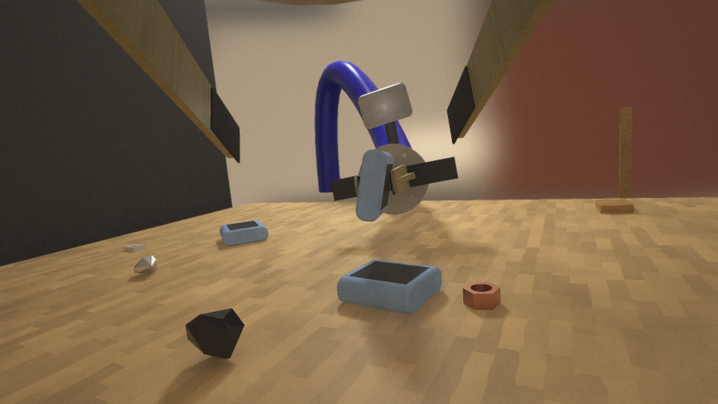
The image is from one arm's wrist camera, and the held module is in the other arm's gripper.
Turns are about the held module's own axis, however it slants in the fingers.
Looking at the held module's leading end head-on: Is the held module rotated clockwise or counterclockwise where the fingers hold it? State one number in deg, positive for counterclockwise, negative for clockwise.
-19
